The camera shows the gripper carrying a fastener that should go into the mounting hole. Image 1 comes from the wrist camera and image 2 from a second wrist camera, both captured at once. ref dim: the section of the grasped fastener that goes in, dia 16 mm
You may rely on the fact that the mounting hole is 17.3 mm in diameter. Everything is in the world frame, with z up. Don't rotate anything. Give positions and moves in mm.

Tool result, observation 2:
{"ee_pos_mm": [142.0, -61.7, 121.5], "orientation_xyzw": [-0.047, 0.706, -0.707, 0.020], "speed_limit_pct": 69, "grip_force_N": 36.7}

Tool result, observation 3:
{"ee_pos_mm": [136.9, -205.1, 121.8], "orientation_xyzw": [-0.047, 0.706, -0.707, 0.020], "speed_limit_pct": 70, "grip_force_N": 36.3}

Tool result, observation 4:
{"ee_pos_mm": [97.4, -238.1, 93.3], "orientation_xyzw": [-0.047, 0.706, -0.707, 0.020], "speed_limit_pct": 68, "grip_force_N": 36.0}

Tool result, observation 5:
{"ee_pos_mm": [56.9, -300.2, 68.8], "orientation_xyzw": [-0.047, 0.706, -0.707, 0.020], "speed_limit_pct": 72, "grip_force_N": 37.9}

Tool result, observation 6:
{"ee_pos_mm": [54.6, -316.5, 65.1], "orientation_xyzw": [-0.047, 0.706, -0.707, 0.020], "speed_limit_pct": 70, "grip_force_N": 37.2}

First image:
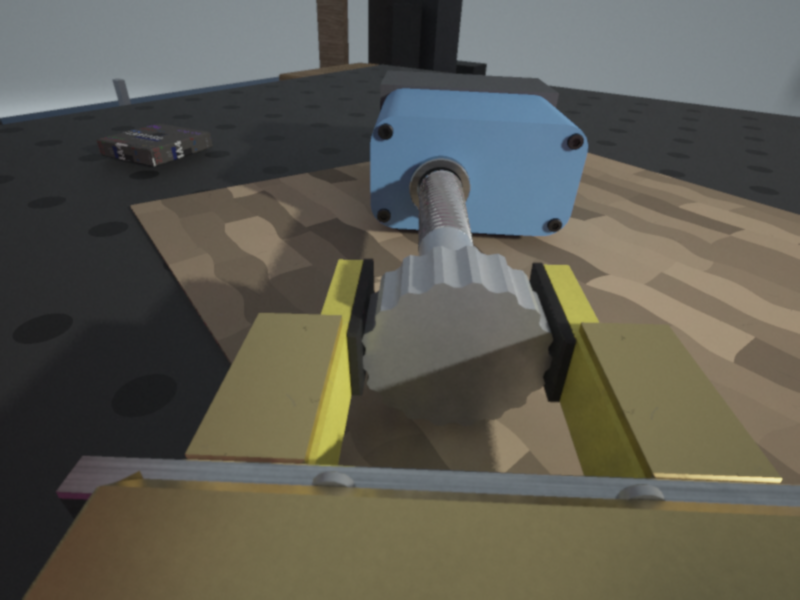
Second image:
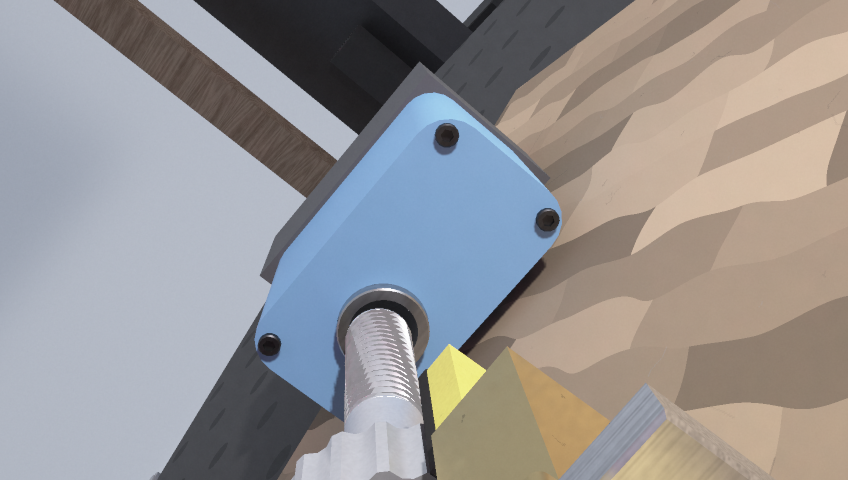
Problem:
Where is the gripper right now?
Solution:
[54.6, -316.5, 65.1]
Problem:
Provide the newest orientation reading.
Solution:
[-0.047, 0.706, -0.707, 0.020]
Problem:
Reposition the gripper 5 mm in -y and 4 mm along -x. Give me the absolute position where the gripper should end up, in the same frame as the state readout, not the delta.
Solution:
[50.6, -321.5, 65.1]
